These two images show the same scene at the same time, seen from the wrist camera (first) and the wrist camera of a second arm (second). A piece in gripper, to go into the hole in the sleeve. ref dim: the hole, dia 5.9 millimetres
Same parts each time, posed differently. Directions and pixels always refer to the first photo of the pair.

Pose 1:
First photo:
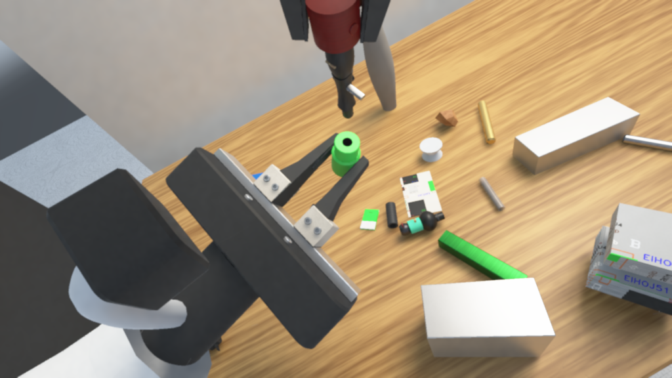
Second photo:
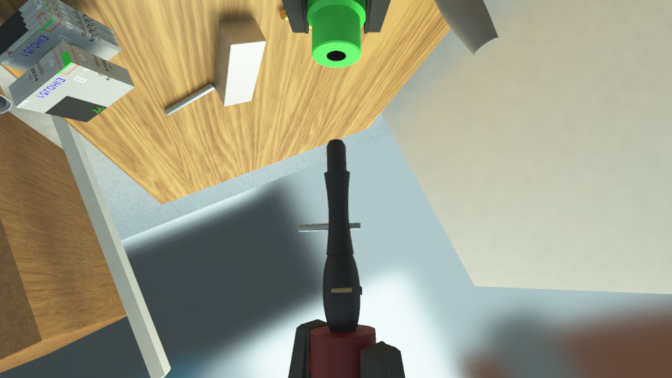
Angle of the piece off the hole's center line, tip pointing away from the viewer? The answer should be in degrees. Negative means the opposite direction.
5
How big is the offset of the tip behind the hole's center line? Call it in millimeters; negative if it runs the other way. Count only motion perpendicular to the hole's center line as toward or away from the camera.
-1
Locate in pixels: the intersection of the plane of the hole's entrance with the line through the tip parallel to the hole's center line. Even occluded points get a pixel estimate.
[345, 143]

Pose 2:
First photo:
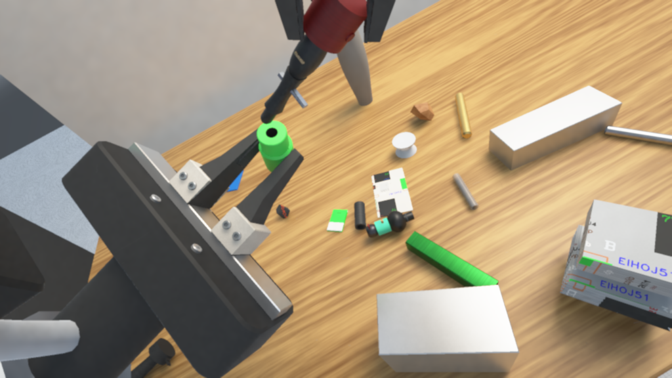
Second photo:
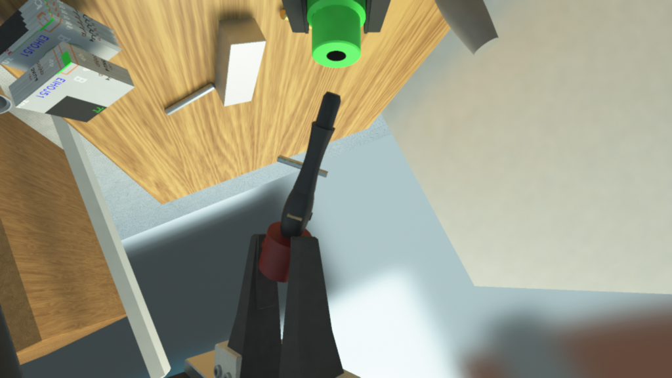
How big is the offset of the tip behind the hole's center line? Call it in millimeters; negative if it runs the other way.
-1
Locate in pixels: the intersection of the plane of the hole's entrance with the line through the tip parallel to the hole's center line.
[270, 135]
